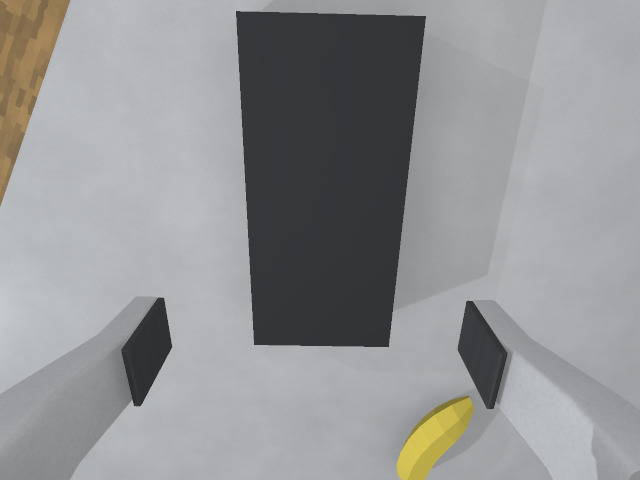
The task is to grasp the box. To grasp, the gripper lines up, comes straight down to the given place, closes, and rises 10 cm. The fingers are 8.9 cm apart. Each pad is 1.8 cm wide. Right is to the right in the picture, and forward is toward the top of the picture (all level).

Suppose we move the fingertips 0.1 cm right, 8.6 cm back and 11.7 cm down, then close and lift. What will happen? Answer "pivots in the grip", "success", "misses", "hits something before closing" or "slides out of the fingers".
success

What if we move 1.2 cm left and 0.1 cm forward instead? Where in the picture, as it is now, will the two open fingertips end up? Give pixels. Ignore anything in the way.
[127, 318] and [421, 321]

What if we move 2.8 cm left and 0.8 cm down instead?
[90, 308] and [367, 311]

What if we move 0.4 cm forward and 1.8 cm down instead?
[185, 280] and [445, 282]

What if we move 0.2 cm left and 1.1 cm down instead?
[174, 302] and [444, 305]

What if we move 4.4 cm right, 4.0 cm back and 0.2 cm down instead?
[315, 413] and [569, 415]

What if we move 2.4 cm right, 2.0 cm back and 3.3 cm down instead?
[266, 316] and [487, 318]

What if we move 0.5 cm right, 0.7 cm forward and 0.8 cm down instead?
[189, 287] and [470, 290]

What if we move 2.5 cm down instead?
[192, 282] and [438, 284]
